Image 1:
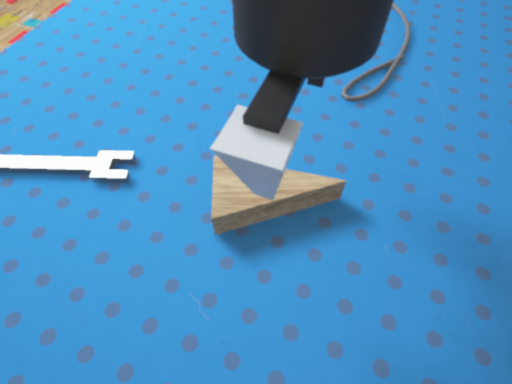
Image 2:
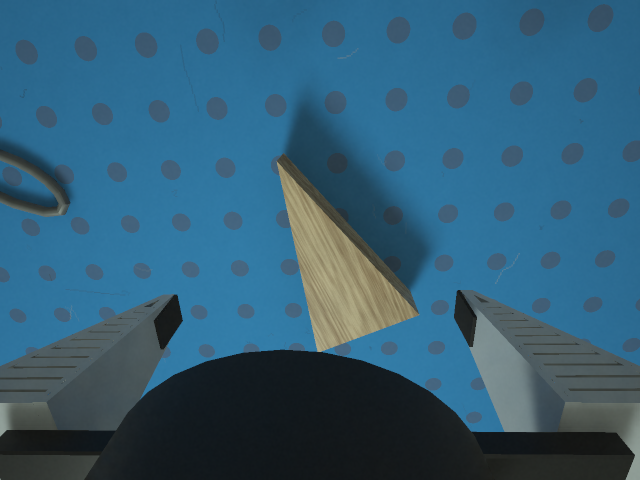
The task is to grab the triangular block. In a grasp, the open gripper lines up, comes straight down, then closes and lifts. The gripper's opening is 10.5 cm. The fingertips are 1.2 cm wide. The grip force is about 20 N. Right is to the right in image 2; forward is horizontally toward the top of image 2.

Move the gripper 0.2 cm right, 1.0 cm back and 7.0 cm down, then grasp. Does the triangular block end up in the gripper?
Yes

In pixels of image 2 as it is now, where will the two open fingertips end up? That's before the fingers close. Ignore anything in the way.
(233, 256) and (417, 253)

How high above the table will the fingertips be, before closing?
1.5 cm

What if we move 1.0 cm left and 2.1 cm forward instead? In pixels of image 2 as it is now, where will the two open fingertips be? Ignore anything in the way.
(145, 259) and (434, 253)

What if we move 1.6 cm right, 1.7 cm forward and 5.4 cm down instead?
(248, 221) and (459, 216)
